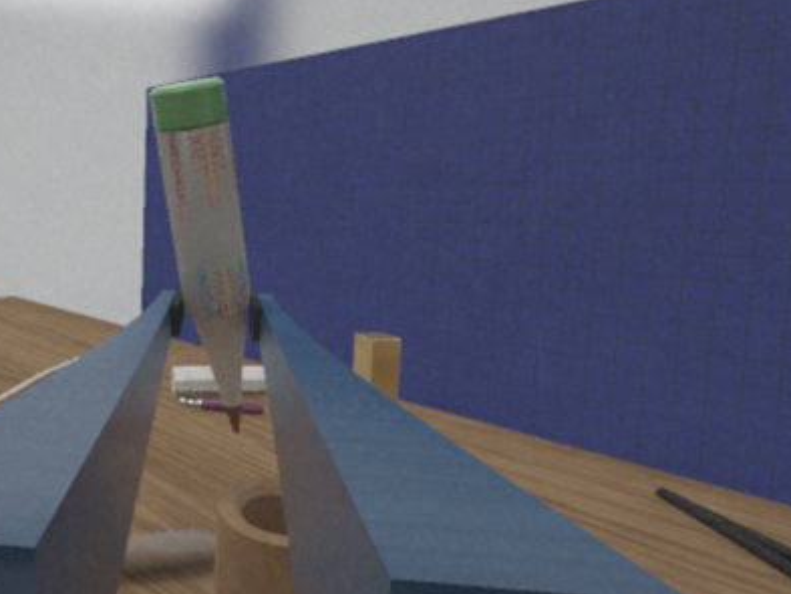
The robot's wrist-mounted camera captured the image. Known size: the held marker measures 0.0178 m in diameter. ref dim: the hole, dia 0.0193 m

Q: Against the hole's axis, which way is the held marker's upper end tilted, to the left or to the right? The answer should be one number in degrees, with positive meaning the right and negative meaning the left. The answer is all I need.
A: -8.0
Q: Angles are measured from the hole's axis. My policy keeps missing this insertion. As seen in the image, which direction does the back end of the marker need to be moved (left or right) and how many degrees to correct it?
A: Right, 8.0 degrees
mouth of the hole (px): (282, 508)
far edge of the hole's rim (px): (281, 488)
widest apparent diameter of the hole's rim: 84 px
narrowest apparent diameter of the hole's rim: 41 px
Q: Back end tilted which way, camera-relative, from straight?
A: Toward the camera.
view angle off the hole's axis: 62.1 degrees
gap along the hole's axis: 6 mm
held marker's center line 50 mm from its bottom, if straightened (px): (242, 260)
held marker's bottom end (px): (236, 431)
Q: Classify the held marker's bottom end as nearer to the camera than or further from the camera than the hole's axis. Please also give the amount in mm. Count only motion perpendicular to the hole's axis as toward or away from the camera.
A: further, 29 mm
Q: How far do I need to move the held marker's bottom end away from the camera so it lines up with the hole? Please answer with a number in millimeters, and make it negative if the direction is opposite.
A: -29
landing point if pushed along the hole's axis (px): (235, 451)
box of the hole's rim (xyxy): [241, 487, 324, 531]
